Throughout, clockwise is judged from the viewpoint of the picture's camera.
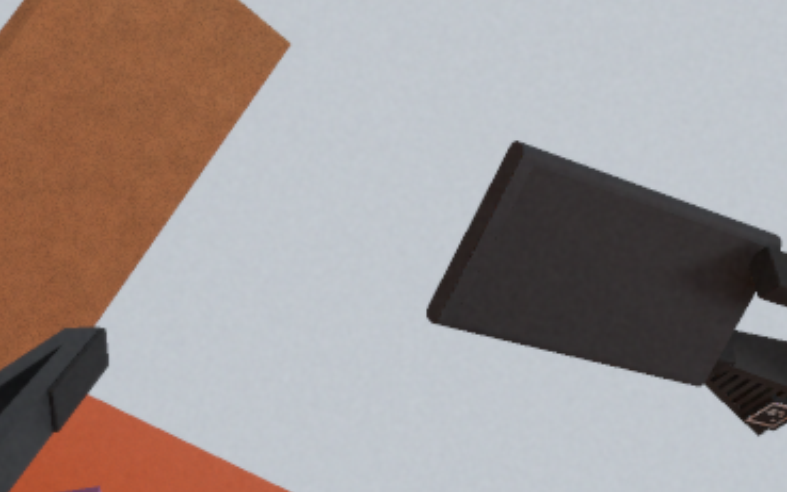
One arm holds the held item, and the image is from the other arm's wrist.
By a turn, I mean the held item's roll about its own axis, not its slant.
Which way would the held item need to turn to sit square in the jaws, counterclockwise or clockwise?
clockwise
